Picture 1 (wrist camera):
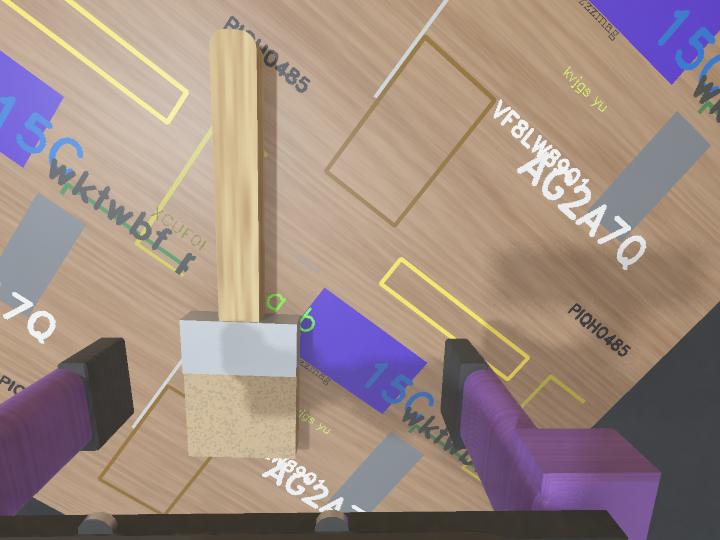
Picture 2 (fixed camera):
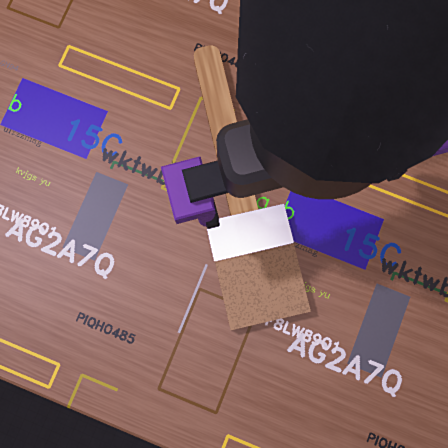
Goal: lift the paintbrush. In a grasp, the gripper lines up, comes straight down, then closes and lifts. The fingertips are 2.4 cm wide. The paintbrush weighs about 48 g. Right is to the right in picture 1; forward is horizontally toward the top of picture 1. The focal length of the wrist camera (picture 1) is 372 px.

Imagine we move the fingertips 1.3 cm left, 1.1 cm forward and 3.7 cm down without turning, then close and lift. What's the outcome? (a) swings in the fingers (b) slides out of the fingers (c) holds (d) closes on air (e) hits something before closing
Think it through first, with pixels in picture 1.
Open fingertips: [146, 305] and [390, 307]
Their height above the table: 2.6 cm
Way in: clear.
Between the pads: nothing. They close 1.3 cm short of it.
Answer: d

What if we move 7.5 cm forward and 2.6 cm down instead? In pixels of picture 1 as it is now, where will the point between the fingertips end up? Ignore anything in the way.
[291, 137]
